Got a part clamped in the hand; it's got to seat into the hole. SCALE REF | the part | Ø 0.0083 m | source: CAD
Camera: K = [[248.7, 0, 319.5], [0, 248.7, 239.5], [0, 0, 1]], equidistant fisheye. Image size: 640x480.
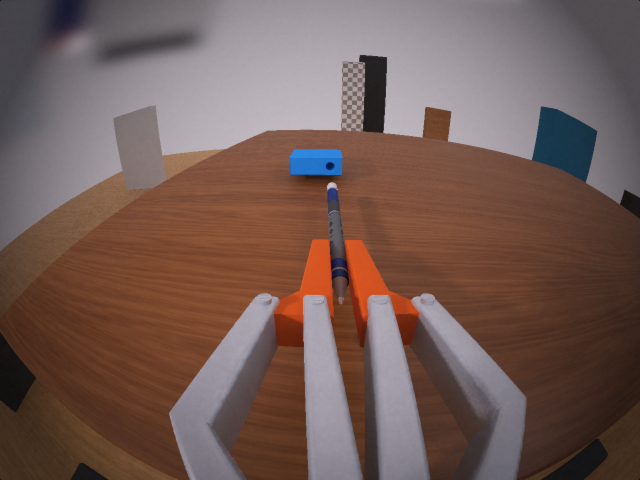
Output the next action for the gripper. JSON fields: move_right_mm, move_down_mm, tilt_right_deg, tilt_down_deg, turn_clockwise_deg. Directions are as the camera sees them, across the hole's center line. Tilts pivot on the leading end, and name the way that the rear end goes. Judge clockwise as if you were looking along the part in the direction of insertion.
{"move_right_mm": 0.0, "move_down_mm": -0.1, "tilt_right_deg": 0, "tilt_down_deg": 0, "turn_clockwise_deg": 0}
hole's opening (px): (330, 166)
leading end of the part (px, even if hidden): (332, 186)
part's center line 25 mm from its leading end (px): (332, 197)
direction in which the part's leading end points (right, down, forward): [0.02, -0.52, 0.85]
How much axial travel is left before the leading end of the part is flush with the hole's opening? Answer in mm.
Unclear when looking along the axis: about 54 to 84 mm. A look from the side would settle it.
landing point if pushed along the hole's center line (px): (330, 166)
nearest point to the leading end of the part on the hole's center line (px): (332, 186)
